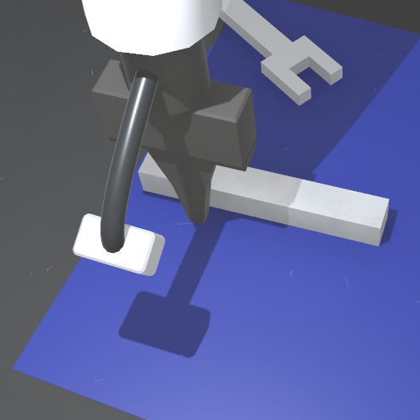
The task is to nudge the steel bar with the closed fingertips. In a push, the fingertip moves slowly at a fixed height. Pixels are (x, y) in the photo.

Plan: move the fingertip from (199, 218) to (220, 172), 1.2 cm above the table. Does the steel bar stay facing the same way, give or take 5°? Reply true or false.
false

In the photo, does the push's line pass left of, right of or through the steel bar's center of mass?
Left of it

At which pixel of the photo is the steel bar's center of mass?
(262, 194)

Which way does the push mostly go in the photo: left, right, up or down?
up
